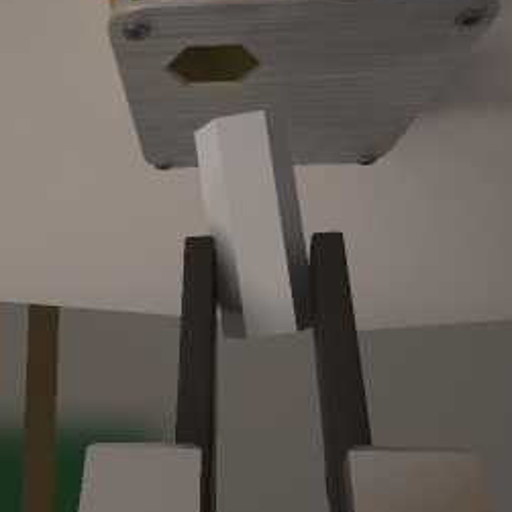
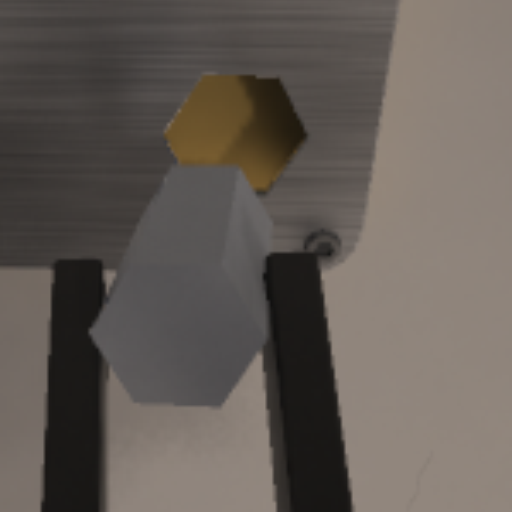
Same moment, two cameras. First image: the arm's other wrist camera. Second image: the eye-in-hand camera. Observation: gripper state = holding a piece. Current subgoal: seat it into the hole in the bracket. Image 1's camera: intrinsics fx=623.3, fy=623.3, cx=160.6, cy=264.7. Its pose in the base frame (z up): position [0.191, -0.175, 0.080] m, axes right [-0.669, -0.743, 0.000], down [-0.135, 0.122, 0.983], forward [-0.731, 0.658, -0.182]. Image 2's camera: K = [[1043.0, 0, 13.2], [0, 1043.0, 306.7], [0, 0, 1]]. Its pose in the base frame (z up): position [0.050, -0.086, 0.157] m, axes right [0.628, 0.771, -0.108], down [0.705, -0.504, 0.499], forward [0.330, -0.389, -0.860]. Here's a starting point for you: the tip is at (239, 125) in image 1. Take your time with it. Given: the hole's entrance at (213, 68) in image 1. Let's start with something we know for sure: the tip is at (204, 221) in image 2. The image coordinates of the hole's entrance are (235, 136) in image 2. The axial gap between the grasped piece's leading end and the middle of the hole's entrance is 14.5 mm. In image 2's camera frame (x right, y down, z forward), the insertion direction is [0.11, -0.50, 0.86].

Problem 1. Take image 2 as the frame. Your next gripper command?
Tilt the piece's back end 5 degrees right and 10 degrees away from the camera, pivoting on its tip. Turn it 4 degrees clockwise, as seen from its back end. Shift the piece 5.6 mm right and 5.0 mm towards the camera. Then push it straight in.
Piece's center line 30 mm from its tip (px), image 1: (263, 287)
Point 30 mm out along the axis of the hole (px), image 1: (216, 216)
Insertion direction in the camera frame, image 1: [0.00, -0.98, 0.18]
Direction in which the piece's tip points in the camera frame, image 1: [-0.14, -0.99, 0.05]
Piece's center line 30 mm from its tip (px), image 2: (184, 306)
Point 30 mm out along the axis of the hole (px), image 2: (255, 232)
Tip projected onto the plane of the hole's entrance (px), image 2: (199, 177)
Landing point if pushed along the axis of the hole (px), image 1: (237, 52)

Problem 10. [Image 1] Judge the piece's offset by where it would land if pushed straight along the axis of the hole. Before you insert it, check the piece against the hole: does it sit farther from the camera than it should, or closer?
Closer

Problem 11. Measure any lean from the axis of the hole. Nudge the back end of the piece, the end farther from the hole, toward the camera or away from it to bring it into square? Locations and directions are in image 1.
Toward the camera

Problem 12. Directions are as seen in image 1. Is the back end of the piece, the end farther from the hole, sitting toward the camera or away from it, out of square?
Away from it
